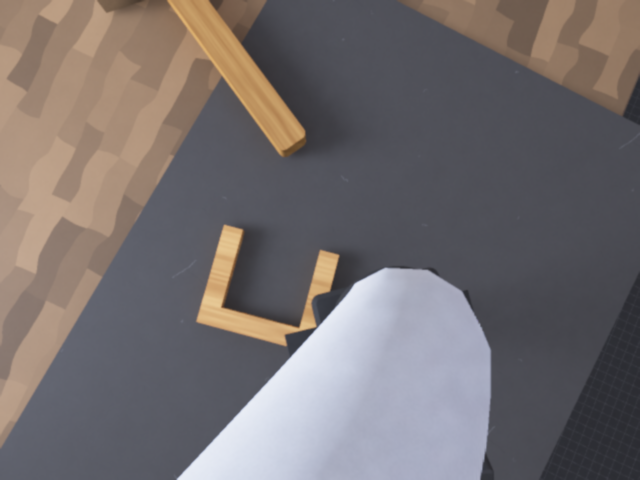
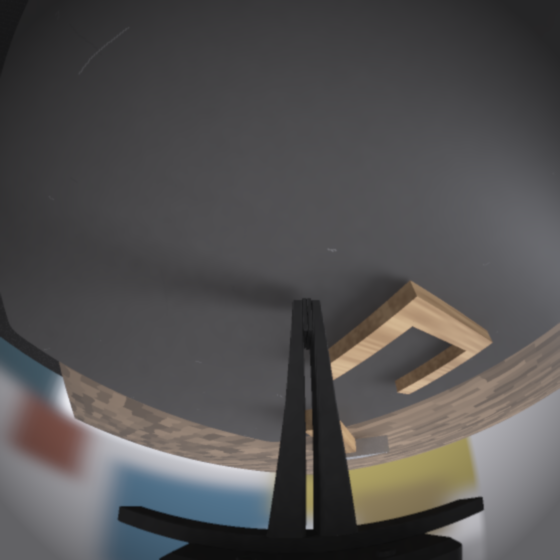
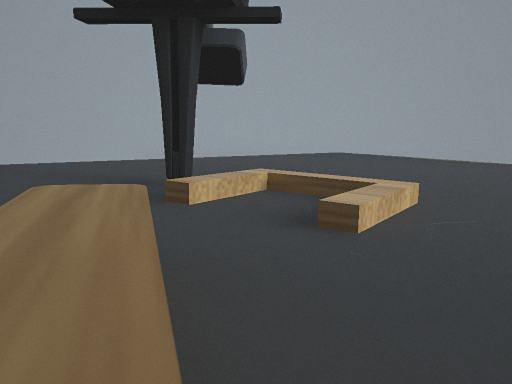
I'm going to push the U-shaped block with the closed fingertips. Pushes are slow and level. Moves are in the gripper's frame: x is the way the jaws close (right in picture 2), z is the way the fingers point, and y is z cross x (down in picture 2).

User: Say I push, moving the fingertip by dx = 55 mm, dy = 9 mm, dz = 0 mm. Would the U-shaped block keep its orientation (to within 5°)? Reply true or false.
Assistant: false

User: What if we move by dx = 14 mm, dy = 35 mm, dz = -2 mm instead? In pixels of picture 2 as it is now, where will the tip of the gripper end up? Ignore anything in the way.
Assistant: (324, 350)

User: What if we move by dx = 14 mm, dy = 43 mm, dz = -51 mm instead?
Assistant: (328, 439)

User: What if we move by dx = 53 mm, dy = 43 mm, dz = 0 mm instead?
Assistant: (384, 353)
